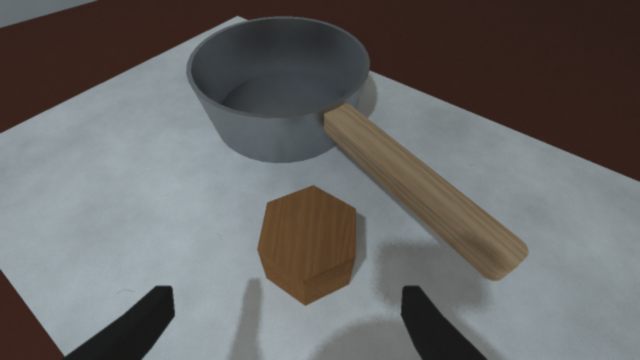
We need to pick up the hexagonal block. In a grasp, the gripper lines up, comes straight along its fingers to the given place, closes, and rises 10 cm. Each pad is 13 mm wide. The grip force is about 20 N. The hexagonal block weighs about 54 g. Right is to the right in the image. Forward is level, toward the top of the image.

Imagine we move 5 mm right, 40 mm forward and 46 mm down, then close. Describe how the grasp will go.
It's held firmly, and lifts cleanly.

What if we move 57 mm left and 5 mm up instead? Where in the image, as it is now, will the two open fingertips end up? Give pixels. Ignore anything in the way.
(6, 296) and (244, 296)

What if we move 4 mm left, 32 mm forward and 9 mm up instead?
(180, 212) and (384, 213)

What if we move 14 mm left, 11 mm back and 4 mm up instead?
(118, 332) and (368, 331)

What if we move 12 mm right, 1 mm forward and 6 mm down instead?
(210, 305) and (427, 305)

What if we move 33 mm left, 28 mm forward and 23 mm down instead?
(138, 256) and (312, 257)

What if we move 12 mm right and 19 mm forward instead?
(217, 254) and (424, 254)

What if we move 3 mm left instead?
(167, 301) and (394, 301)
